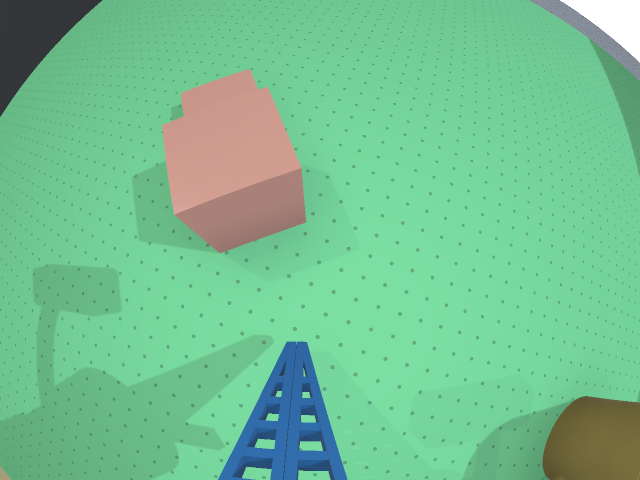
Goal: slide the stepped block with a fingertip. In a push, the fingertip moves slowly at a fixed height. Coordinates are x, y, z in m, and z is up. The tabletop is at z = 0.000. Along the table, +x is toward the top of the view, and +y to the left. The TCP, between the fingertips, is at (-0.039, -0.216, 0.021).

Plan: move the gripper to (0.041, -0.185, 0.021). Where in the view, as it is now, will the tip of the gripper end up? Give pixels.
(242, 184)

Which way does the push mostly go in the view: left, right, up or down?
up

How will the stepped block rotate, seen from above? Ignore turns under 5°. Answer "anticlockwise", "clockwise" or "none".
none

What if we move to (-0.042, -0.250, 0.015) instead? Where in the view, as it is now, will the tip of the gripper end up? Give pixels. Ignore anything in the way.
(368, 348)
